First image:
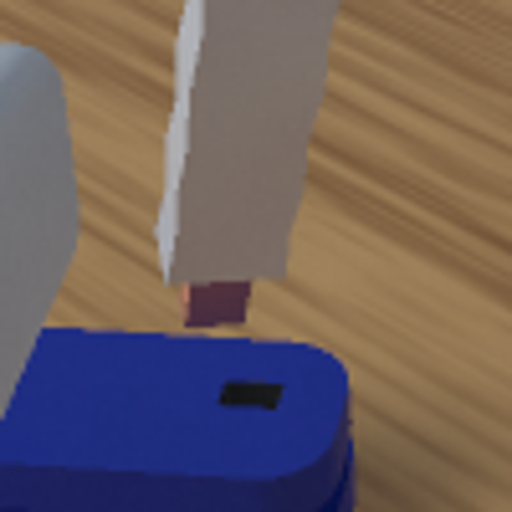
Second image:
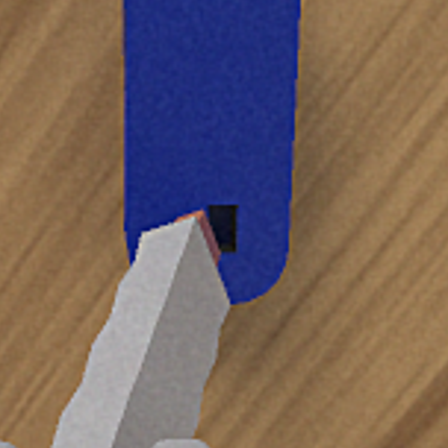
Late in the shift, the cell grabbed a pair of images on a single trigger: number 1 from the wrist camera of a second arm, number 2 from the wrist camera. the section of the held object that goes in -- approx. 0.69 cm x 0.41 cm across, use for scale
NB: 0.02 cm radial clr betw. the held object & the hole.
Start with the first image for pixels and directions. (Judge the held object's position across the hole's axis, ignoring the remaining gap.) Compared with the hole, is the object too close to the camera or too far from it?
Too close

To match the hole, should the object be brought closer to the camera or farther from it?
Farther

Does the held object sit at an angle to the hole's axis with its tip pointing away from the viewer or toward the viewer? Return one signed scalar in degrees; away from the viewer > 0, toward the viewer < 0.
17

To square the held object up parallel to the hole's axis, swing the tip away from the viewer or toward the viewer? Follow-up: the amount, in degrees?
Toward, 17°

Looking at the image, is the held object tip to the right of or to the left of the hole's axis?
Left

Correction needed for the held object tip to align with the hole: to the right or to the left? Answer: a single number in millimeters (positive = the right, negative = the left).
3.4

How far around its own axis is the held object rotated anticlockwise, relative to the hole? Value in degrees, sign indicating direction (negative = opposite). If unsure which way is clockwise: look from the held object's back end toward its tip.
22

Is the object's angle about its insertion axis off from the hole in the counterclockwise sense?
Yes.
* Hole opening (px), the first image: [251, 394]
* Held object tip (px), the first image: [211, 312]
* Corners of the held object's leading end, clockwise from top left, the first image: [179, 300], [238, 296], [244, 325], [184, 329]
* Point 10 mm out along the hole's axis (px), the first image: [243, 332]
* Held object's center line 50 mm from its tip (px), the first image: [260, 9]
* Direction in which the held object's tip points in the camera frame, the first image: [-0.26, 0.62, 0.74]
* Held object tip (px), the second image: [199, 235]
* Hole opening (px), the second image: [222, 229]
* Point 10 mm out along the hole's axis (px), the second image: [228, 240]
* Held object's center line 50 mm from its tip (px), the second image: [133, 420]
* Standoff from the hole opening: 16.9 mm
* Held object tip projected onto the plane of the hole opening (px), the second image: [190, 216]
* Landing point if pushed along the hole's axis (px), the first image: [226, 420]

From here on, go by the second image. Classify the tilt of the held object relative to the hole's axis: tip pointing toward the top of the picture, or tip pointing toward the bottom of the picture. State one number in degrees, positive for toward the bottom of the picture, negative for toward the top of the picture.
-14

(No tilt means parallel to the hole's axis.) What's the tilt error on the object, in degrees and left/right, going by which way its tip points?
13° right
